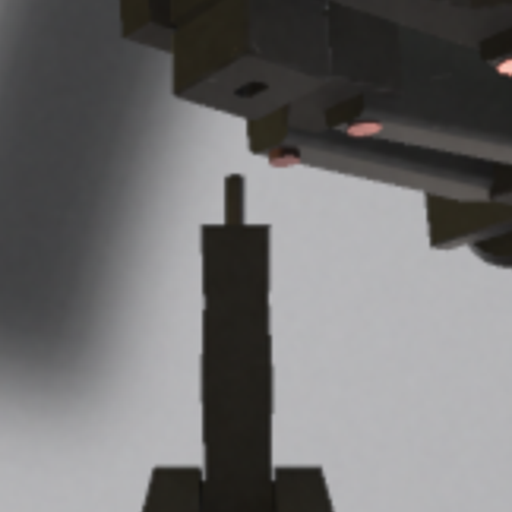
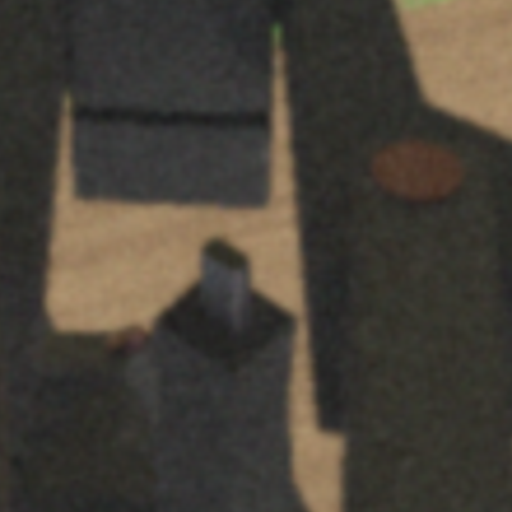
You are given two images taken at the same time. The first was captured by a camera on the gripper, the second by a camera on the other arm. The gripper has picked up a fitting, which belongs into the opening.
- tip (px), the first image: (234, 180)
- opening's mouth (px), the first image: (250, 89)
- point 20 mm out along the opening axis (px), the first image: (252, 266)
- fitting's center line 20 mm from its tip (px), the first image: (236, 359)
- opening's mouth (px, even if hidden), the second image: (176, 149)
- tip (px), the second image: (225, 253)
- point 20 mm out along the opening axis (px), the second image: (178, 351)
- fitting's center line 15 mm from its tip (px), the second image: (224, 398)
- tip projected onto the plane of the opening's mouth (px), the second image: (226, 157)
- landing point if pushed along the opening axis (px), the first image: (234, 102)
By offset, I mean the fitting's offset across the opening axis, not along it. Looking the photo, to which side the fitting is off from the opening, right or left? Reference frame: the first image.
Left
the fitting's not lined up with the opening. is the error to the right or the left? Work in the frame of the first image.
to the left
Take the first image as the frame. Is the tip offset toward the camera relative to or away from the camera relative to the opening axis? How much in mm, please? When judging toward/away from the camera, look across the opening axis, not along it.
3.1 mm away
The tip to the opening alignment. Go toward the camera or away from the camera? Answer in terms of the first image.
toward
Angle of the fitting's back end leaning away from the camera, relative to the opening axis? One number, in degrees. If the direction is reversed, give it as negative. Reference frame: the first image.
0
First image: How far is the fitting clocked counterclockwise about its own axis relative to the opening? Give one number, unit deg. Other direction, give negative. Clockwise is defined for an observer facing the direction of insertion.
37
